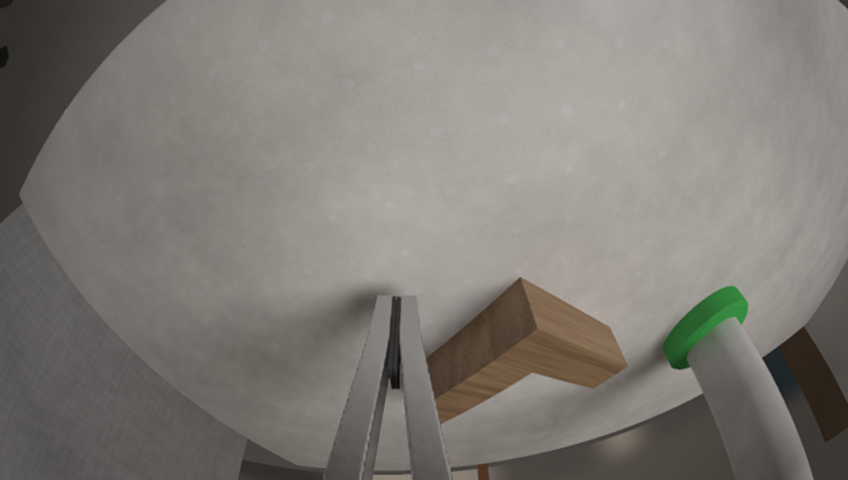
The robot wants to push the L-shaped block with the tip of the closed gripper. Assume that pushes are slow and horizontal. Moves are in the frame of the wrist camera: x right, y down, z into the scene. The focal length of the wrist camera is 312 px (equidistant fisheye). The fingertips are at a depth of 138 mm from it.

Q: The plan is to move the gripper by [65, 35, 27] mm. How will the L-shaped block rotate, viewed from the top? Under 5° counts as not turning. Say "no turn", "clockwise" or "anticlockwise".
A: no turn

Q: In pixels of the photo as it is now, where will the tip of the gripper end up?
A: [516, 354]

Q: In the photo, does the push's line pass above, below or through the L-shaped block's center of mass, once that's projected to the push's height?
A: Through it
